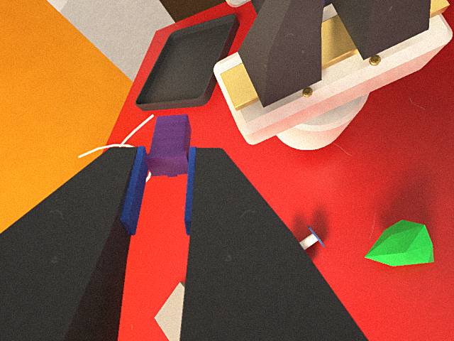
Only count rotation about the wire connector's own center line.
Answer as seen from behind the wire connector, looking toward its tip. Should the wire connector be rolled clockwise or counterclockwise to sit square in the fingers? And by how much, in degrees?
clockwise, 7°
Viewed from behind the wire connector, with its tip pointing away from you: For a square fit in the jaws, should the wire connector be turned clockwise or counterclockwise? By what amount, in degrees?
clockwise, 7°
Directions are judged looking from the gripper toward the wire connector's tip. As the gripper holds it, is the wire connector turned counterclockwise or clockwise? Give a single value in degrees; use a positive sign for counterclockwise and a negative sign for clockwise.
7
